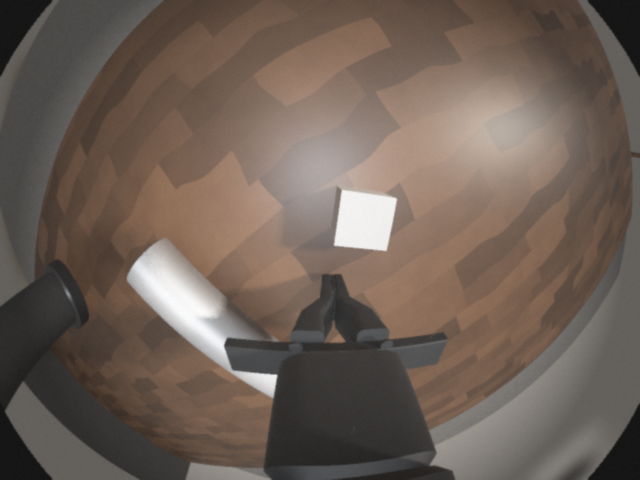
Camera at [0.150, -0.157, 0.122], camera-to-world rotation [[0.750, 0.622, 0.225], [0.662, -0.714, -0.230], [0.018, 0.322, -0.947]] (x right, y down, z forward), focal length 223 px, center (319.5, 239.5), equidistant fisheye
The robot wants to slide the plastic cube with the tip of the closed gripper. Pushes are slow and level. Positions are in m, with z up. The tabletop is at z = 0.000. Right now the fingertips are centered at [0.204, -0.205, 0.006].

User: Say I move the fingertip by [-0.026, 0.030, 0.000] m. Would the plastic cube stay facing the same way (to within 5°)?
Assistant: No.
